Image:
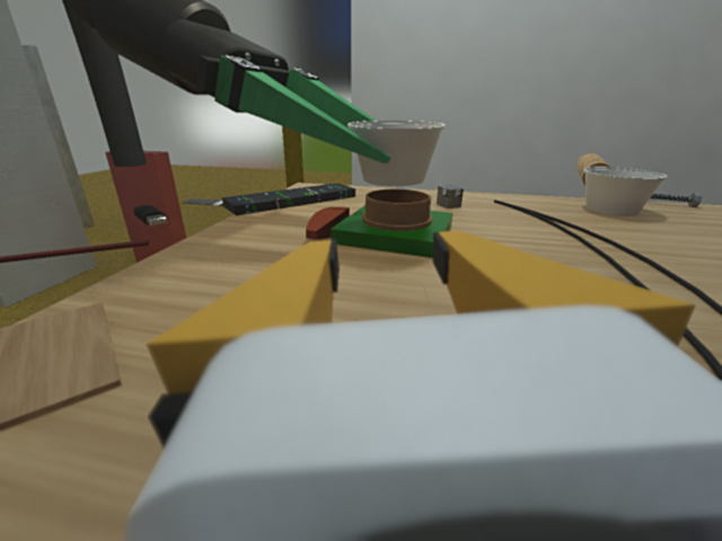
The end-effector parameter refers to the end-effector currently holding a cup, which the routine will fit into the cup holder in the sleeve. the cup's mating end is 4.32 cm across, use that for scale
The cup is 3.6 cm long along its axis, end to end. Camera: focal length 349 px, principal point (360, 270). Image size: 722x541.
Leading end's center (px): (393, 179)
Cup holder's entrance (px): (398, 195)
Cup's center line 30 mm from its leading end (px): (395, 134)
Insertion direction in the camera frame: [-0.01, 0.91, 0.42]
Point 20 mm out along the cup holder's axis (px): (399, 167)
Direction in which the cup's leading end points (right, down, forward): [0.00, 0.89, 0.46]
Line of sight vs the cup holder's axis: 77°
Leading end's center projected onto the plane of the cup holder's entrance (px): (392, 196)
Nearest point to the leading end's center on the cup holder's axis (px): (399, 178)
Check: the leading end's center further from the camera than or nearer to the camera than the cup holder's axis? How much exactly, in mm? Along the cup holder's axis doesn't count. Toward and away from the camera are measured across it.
Hard to tell from this view: somewhere between 12 mm nearer and 4 mm further. A closer look or another angle would help.
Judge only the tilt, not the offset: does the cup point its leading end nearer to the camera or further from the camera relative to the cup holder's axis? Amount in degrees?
Further, 2°
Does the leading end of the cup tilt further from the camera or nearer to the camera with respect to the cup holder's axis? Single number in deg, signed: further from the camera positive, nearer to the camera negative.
2
